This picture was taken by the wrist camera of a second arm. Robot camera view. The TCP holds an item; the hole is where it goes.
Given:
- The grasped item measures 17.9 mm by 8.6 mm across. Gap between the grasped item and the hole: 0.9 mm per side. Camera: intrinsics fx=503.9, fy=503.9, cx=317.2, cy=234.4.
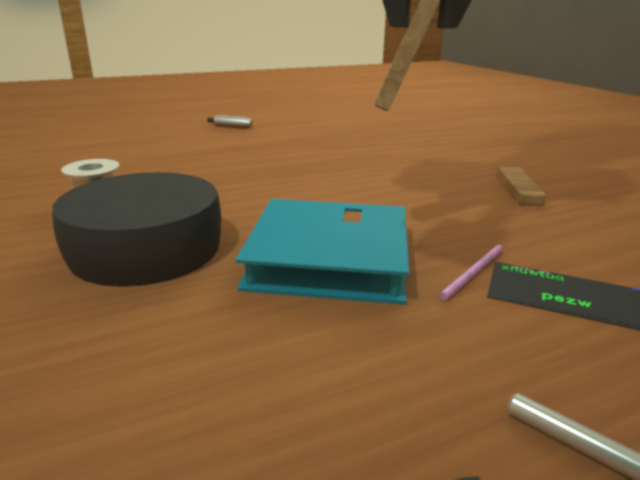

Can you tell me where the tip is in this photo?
[380, 108]
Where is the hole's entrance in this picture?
[352, 214]
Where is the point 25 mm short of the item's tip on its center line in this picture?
[400, 64]
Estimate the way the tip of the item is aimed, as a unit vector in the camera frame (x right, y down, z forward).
[-0.39, 0.87, 0.30]
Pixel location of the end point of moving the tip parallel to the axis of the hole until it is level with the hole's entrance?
[373, 209]
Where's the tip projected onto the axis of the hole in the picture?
[357, 111]
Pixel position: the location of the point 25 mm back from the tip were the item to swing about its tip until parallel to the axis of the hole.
[383, 60]
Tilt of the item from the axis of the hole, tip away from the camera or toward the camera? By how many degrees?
9° toward
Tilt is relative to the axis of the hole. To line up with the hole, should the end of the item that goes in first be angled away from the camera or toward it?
away
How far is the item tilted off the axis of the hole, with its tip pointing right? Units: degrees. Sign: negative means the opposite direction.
-21
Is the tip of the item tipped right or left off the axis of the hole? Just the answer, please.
Left
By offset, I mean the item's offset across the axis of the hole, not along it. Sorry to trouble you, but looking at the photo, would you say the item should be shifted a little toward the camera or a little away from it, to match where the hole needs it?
toward
